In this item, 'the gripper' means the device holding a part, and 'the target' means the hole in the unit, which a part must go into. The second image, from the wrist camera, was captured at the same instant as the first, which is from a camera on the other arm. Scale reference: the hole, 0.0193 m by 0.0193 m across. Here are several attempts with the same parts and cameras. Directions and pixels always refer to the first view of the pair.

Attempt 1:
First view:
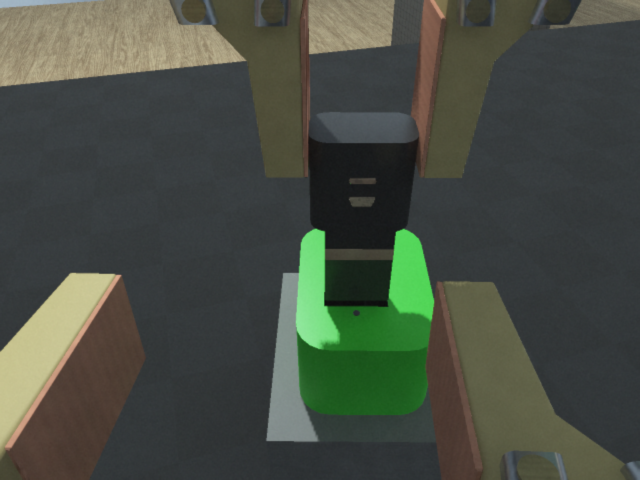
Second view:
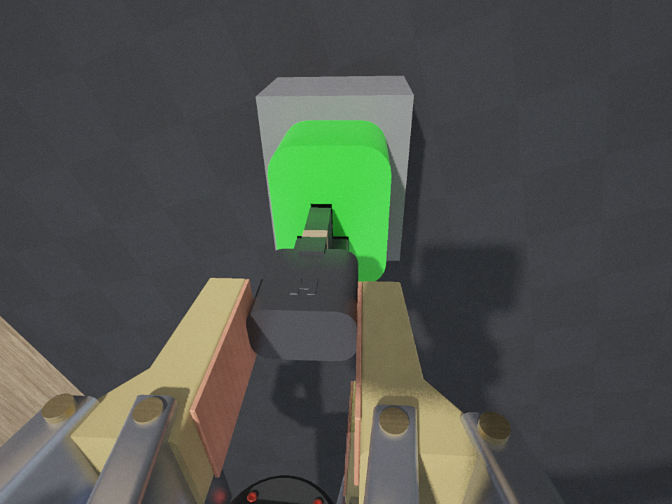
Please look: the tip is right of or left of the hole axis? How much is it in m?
0.0000 m

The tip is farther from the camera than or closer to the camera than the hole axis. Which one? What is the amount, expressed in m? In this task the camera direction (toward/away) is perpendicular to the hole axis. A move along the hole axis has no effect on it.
0.0000 m

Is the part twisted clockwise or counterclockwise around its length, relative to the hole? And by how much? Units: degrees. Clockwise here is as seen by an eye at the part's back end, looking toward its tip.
0°

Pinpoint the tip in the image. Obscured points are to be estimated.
(354, 279)

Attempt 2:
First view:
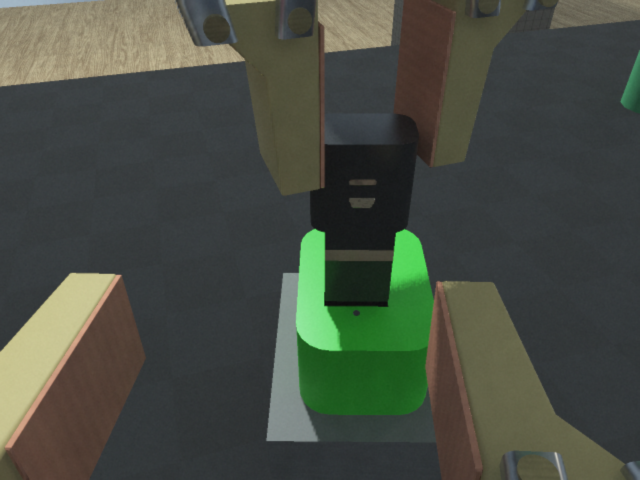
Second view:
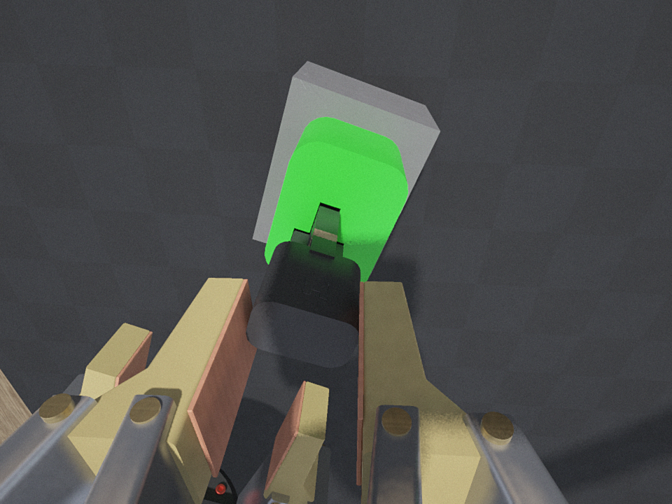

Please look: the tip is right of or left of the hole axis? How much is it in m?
0.0000 m

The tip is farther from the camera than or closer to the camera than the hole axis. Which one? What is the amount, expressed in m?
0.0000 m

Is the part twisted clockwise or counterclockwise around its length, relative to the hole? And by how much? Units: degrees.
0°

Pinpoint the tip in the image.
(355, 280)

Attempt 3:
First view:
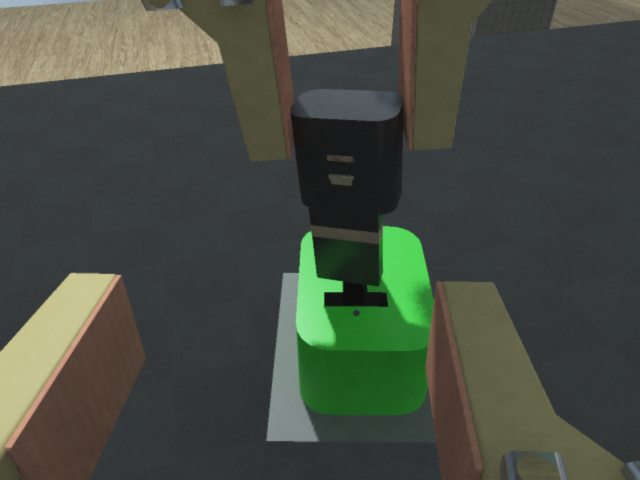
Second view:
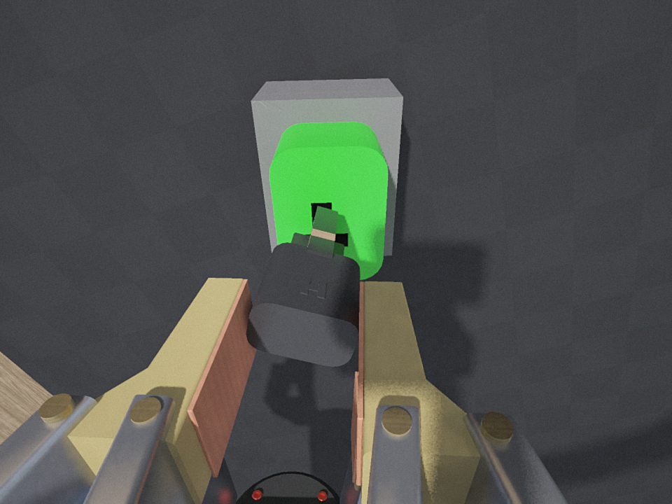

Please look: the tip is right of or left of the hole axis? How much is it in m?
0.0002 m left

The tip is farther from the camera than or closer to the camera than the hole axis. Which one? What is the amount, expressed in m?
0.0021 m farther

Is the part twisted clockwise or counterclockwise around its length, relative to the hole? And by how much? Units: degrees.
16° clockwise

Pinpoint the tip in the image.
(355, 262)

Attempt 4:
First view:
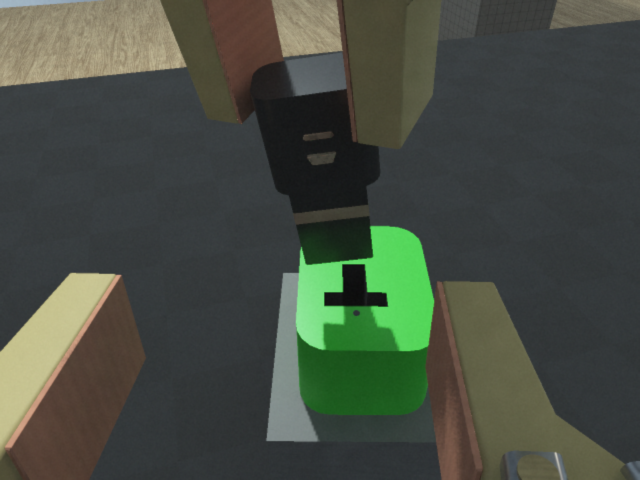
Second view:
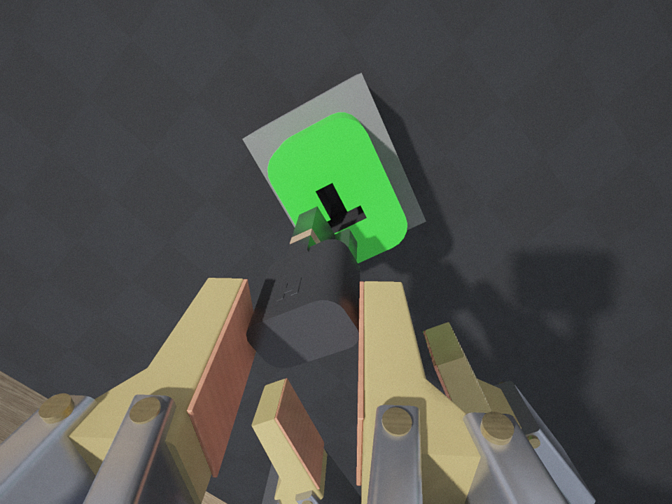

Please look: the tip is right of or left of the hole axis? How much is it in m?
0.0055 m left

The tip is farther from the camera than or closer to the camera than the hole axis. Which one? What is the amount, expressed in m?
0.0004 m closer

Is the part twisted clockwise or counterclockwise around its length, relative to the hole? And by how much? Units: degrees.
1° counterclockwise

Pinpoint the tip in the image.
(338, 238)
